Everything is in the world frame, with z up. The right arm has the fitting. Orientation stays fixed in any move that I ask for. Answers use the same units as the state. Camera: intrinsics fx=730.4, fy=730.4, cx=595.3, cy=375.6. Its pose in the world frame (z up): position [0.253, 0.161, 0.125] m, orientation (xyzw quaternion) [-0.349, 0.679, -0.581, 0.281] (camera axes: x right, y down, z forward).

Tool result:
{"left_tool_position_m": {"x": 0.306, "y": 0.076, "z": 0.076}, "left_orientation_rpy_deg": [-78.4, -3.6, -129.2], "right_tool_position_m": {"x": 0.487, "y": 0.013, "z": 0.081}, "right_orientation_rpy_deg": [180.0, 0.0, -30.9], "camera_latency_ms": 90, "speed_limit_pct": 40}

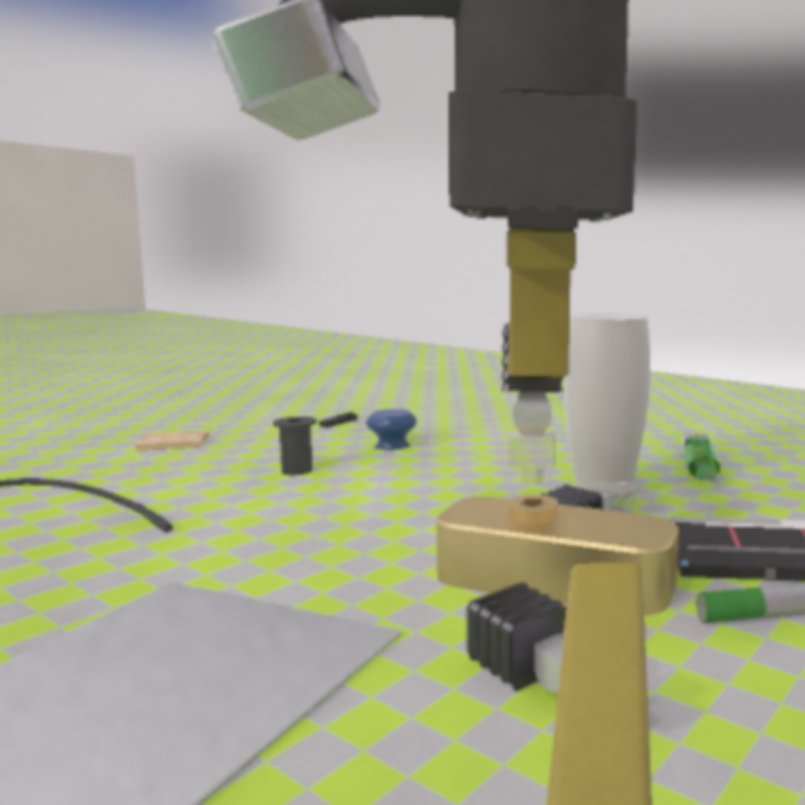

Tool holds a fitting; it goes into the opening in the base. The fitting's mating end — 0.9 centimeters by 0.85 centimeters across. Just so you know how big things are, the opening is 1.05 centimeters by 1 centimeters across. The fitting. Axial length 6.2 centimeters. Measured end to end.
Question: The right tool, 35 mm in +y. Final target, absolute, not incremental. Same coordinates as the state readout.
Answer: {"x": 0.487, "y": 0.048, "z": 0.081}
